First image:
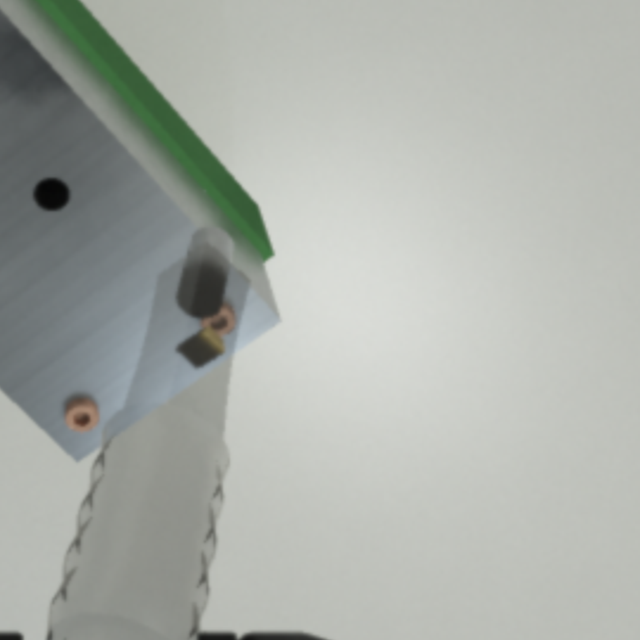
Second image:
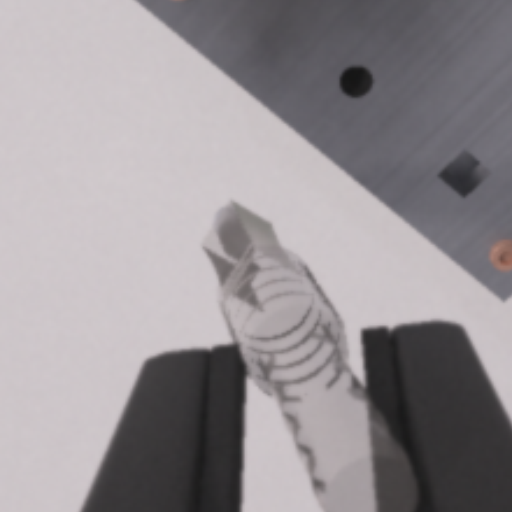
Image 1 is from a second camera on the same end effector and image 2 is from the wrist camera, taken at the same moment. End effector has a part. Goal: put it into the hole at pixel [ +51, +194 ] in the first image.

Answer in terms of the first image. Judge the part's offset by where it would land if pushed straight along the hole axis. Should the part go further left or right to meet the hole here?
left
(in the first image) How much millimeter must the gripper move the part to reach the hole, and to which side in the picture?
16 mm to the left
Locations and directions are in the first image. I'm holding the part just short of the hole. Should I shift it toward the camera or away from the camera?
I should shift it away from the camera.
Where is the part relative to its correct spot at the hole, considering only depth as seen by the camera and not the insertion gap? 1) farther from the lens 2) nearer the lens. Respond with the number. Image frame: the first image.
2
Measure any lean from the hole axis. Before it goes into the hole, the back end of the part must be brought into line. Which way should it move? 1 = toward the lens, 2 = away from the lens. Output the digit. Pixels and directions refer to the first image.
1
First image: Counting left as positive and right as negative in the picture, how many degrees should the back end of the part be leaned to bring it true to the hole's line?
-14°
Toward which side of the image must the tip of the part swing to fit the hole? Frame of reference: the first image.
Left
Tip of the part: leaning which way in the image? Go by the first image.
Right
